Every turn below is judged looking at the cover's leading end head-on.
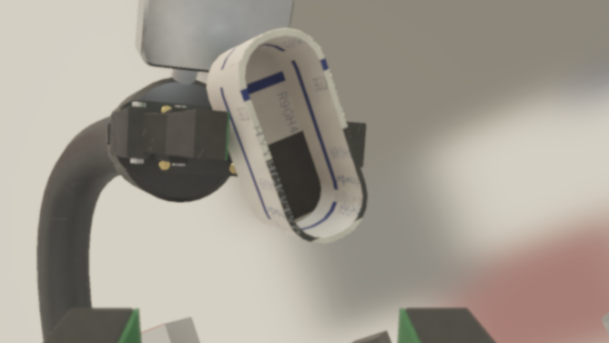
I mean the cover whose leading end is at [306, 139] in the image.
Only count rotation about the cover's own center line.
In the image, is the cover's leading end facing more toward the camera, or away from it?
toward

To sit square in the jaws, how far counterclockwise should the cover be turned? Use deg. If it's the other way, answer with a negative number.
-25
